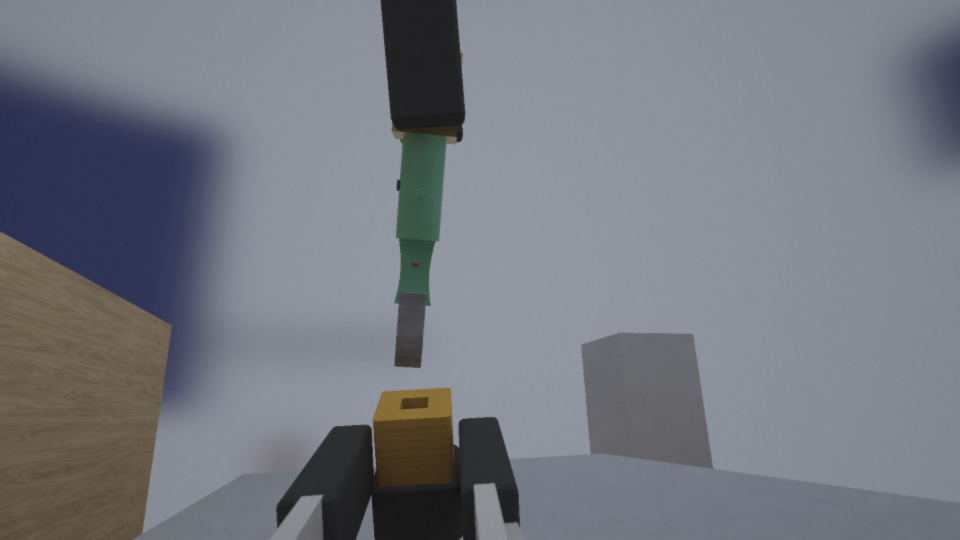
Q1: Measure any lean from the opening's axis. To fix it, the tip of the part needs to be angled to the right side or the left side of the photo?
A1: It needs to be angled to the right side.
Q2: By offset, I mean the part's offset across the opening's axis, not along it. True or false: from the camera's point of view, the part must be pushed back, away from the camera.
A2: False
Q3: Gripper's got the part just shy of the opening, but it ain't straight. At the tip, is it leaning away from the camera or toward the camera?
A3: Toward
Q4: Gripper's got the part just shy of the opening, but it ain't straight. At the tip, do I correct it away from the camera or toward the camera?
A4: Away
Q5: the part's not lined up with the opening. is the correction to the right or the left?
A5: to the right
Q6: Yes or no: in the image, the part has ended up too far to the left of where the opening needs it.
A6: Yes
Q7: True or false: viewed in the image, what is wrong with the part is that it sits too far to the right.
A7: False
